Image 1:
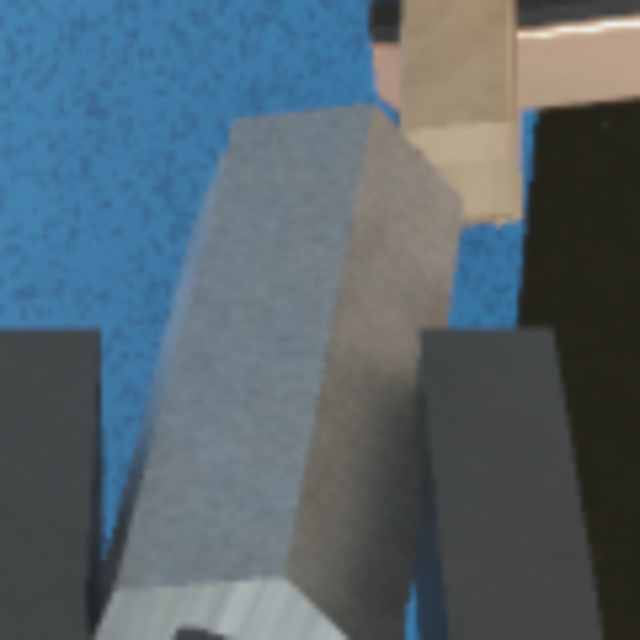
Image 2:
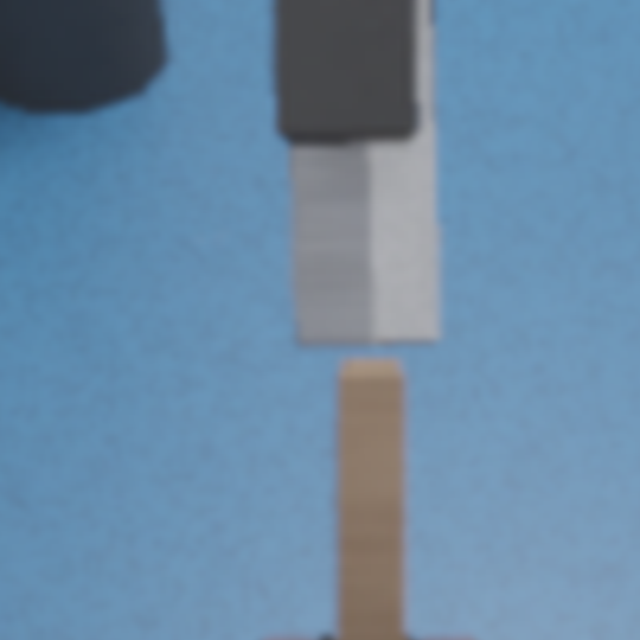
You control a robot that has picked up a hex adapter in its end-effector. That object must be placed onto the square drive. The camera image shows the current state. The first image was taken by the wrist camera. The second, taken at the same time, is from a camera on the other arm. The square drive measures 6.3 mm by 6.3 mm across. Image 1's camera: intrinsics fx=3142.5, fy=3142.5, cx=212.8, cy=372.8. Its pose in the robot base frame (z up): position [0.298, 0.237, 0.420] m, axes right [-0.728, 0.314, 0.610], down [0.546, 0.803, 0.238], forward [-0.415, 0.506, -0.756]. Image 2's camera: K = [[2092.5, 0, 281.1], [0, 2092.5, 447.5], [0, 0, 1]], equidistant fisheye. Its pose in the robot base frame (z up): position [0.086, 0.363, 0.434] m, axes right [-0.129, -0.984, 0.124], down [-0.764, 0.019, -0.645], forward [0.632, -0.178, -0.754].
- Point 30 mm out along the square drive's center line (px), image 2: [371, 30]

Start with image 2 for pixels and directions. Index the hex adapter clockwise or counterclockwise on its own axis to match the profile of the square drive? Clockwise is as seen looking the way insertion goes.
Counterclockwise
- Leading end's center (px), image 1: [327, 211]
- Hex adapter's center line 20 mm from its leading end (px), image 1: [284, 427]
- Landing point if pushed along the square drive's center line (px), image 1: [328, 204]

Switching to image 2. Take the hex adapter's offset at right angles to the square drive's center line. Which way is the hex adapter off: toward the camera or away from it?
Away from the camera, 7.3 mm.

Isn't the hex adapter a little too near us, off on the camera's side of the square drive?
No

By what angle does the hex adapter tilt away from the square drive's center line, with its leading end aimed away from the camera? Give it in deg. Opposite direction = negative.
-4

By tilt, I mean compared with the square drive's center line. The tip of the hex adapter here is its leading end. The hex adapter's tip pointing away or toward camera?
toward
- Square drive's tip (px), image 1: [460, 189]
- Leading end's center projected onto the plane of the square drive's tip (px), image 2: [366, 353]

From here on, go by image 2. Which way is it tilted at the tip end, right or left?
right
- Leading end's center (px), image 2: [366, 345]
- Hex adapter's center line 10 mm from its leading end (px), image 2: [363, 240]
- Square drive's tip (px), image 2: [371, 358]
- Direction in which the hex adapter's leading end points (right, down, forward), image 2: [0.03, 1.00, 0.03]
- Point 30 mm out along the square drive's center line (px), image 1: [461, 512]

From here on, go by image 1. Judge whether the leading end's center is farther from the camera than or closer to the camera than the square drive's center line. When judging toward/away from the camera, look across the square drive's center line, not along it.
Farther

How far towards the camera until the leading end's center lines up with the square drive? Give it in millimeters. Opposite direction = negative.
1.2
